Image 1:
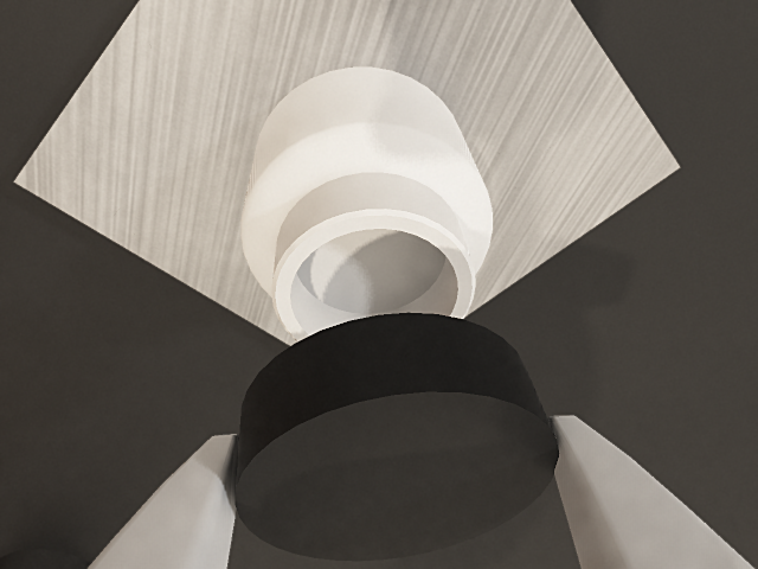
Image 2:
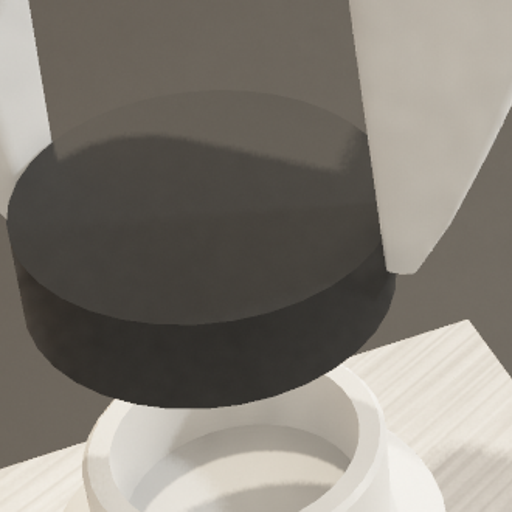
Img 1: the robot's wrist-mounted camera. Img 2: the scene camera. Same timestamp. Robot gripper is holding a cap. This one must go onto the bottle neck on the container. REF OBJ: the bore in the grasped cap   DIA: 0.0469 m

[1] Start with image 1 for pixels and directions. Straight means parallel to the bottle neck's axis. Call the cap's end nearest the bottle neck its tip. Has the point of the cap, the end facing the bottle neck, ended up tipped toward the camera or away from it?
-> Toward the camera
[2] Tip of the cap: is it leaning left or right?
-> Left.
